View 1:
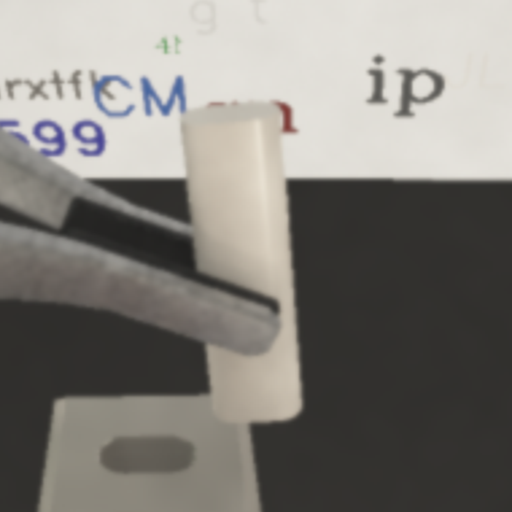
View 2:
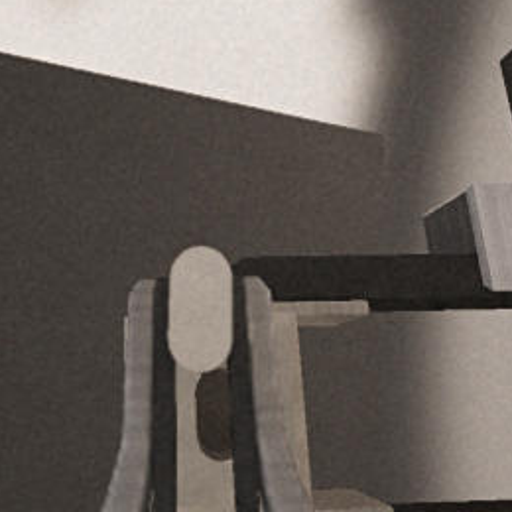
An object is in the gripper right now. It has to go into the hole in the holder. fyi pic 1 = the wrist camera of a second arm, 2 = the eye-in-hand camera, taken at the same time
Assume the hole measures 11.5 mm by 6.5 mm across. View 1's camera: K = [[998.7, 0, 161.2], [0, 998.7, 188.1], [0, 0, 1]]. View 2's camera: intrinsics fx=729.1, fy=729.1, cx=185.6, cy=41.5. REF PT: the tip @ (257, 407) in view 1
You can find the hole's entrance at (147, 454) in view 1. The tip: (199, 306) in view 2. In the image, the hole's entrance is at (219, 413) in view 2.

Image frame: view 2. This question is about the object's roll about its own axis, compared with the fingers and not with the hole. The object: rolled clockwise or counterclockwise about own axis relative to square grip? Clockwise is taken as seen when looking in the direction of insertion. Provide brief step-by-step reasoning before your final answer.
Across its tip, its midline runs from (198, 347) to (200, 267)
Square in the fingers, that would run from (200, 347) to (198, 267)
So it's rolled about 3° clockwise
Answer: clockwise

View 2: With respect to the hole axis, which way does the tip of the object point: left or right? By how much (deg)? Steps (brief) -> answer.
Tip at (199, 306)
30 mm back along its center line: (200, 307)
If it were straight, that would be at (198, 275)
The difference has a component of 1.8 px right
At about 9.93 px/mm, that's 1.8 / 9.93 = 0.2 mm
Its tail end leans asin(0.2 / 30) = 0° that way
Answer: 0 degrees

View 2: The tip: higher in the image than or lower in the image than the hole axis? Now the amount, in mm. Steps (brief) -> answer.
Tip at (199, 306), hole at (219, 413)
Gap along the axis ≈ 4.8 mm
Pushed straight in, it lands at (199, 310)
Its miss has a component of 103.3 px up in the image
Scale that way ≈ 7.75 px/mm
Offset = 103.3 / 7.75 = 13.3 mm
Answer: higher, 13.3 mm

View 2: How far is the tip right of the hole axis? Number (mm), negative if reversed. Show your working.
Tip at (199, 306), hole at (219, 413)
Gap along the axis ≈ 4.8 mm
Pushed straight in, it lands at (199, 310)
Its miss has a component of 19.1 px left
Scale that way ≈ 7.11 px/mm
Offset = 19.1 / 7.11 = 2.7 mm
Answer: -2.7

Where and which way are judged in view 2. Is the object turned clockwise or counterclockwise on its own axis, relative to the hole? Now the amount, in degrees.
clockwise, 3 degrees

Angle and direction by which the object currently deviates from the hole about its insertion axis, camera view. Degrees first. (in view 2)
3° clockwise

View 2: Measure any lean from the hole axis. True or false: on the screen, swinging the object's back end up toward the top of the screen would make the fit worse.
False

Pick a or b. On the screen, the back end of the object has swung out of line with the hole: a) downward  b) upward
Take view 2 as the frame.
a
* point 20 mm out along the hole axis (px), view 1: (143, 310)
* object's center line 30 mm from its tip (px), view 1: (235, 181)
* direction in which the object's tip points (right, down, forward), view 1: [0.12, 0.90, 0.41]
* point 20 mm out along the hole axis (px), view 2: (223, 418)
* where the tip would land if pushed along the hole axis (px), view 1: (256, 439)

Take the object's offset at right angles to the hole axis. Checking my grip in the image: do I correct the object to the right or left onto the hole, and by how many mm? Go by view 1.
Left, 13.3 mm

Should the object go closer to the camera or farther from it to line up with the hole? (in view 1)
Closer
